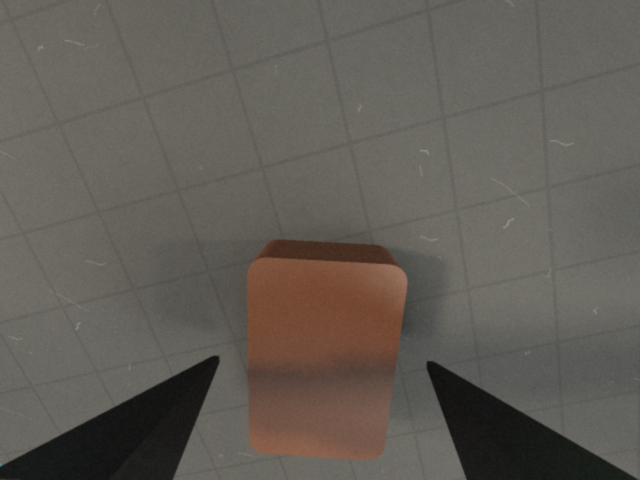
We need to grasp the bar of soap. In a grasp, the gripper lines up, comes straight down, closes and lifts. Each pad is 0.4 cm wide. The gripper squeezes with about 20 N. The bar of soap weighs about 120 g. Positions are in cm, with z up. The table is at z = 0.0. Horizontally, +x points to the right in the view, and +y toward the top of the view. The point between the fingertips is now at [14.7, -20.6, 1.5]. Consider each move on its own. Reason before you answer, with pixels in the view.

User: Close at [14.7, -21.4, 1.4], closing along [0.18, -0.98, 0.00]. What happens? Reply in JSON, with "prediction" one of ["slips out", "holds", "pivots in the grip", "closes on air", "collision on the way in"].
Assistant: Open fingertips: [303, 282] and [339, 453]
Their height above the table: 1.4 cm
Way in: a finger hits the bar of soap at [297, 296].
Answer: {"prediction": "collision on the way in"}

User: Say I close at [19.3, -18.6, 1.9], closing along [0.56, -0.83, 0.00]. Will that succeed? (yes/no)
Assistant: Open fingertips: [372, 237] and [481, 404]
Their height above the table: 1.9 cm
Way in: clear.
The fingers overlap it by 0.9 cm from their tips.
They only catch its edge, so the first finger pushes it aside.
Answer: no

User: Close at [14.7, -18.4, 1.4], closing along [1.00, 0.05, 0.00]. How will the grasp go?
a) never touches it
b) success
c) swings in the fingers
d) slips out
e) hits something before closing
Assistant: Open fingertips: [217, 318] and [430, 311]
Their height above the table: 1.4 cm
Way in: clear.
The fingers overlap it by 1.4 cm from their tips.
Width at the pads: 6.0 cm
Once gripped, the pads press on it about 5° from head-on.
Weight: about 120 g
Center of mass: [321, 348], 1.7 cm horizontally from the middle of where it's gripped
The pads can hold that.
Answer: b

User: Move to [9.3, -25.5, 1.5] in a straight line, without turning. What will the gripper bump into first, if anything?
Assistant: Path of the gripper's tip: [322, 361] to [215, 444]
Height above the table: 1.5 cm to 1.5 cm
After 2.5 cm, a finger hits the bar of soap at [389, 407].
Answer: The bar of soap

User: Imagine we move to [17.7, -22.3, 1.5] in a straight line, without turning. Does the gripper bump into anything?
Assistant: Path of the gripper's tip: [322, 361] to [387, 393]
Height above the table: 1.5 cm to 1.5 cm
After 1.9 cm, a finger hits the bar of soap at [249, 405].
Answer: Yes
